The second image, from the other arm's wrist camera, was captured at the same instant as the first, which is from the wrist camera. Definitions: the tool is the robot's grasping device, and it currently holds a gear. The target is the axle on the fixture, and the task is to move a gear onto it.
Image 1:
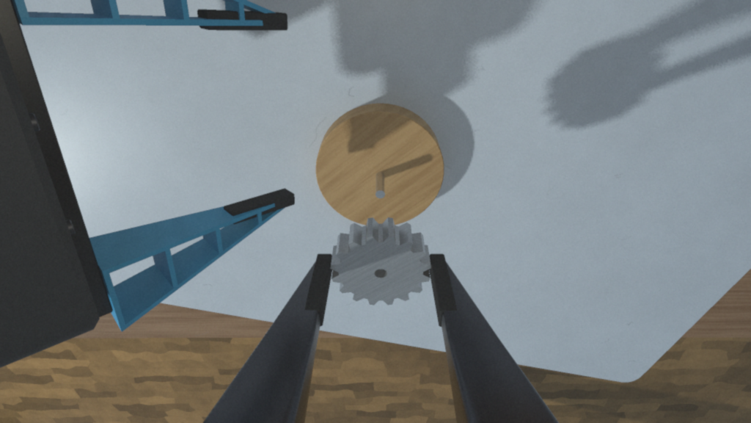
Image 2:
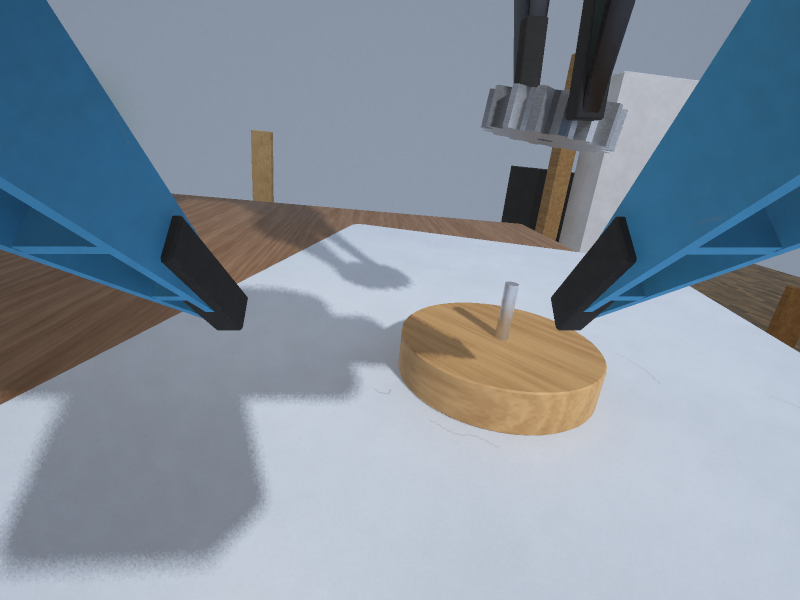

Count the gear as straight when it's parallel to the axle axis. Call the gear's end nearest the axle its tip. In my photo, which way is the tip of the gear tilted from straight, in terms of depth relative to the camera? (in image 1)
Toward the camera
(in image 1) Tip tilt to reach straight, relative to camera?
5° away from the camera.
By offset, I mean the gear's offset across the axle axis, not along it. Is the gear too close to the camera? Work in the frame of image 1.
No.
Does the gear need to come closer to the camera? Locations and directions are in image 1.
Yes.
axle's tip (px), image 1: [380, 194]
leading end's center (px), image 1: [380, 254]
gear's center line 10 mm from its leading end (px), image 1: [380, 270]
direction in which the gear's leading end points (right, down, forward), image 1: [0.00, -0.62, 0.78]
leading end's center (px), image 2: [544, 140]
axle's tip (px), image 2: [512, 283]
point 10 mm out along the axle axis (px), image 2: [517, 257]
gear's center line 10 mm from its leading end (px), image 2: [554, 107]
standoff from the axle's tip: 50.6 mm
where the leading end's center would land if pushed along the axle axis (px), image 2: [515, 283]
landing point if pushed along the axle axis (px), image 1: [380, 196]
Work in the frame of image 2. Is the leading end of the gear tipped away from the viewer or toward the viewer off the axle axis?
toward
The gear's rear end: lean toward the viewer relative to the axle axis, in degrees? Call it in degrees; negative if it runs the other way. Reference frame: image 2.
-2
